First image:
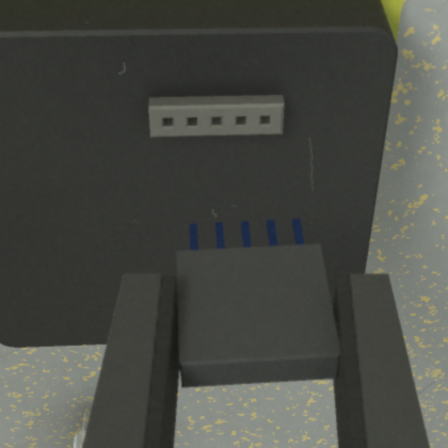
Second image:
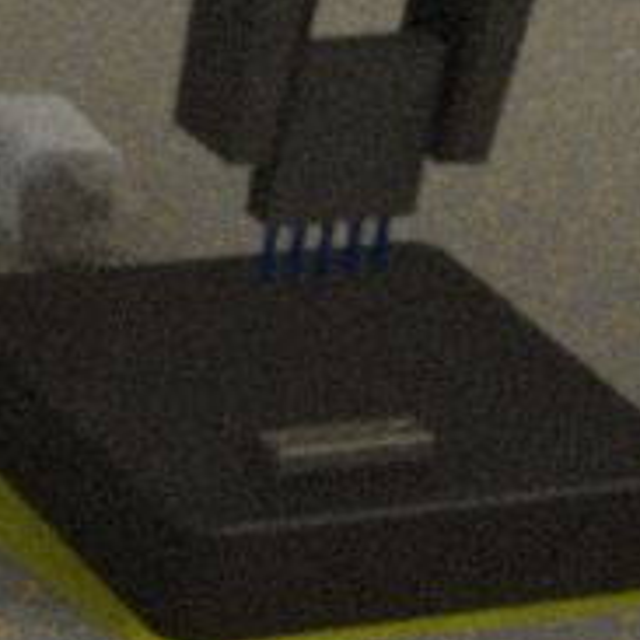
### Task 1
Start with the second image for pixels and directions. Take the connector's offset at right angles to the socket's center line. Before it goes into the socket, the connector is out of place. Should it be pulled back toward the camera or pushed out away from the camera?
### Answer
Pulled back
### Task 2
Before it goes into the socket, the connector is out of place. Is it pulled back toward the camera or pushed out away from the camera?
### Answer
Pushed out
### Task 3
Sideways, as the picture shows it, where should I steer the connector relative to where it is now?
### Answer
Further right
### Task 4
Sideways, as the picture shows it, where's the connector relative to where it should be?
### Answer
Too far left
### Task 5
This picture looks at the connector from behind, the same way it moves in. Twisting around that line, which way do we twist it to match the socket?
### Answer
Clockwise.
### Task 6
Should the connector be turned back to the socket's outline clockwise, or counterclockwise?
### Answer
clockwise
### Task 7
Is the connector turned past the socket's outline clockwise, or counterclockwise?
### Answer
counterclockwise
